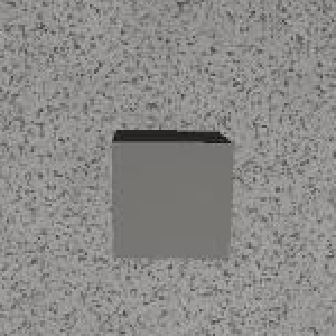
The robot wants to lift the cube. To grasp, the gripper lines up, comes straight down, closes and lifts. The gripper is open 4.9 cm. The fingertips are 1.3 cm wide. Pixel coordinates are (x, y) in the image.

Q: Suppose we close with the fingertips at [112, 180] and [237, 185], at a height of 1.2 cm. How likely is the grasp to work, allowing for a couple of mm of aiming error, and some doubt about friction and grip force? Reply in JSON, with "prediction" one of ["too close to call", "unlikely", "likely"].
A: {"prediction": "too close to call"}
